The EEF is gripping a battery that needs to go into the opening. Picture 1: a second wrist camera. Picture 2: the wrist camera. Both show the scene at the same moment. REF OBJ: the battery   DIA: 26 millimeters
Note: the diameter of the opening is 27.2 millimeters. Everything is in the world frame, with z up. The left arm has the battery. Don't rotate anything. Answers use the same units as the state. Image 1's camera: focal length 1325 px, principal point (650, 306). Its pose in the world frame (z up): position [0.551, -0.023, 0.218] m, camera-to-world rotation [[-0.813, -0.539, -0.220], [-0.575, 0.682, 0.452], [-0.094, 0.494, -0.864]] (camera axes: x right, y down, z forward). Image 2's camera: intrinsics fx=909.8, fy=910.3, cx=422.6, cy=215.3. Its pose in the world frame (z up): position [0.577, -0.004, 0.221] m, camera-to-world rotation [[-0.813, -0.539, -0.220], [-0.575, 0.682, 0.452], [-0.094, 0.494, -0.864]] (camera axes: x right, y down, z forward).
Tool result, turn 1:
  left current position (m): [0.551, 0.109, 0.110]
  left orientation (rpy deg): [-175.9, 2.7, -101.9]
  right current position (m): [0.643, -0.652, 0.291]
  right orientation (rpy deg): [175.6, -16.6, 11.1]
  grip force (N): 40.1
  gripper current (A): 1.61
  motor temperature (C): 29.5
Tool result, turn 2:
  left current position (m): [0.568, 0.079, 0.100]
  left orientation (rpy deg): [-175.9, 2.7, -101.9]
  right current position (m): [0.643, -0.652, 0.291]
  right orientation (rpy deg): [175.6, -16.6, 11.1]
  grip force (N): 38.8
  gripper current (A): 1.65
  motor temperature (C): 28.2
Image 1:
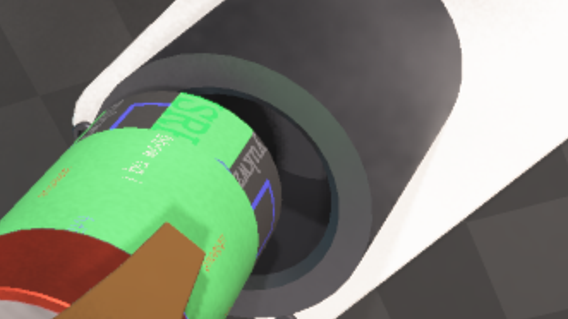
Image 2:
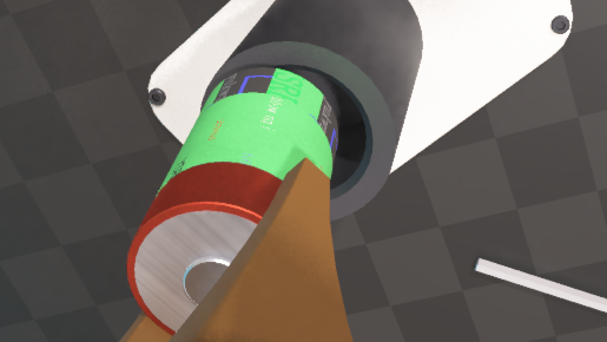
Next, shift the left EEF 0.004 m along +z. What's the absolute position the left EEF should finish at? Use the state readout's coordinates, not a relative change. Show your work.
Now at [0.568, 0.079, 0.100]
Move by [0.000, 0.000, 0.004]
x: 0.568 + 0.000 = 0.568
y: 0.079 + 0.000 = 0.079
z: 0.100 + 0.004 = 0.104
So: [0.568, 0.079, 0.104]
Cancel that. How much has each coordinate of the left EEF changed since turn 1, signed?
[0.017, -0.030, -0.010]
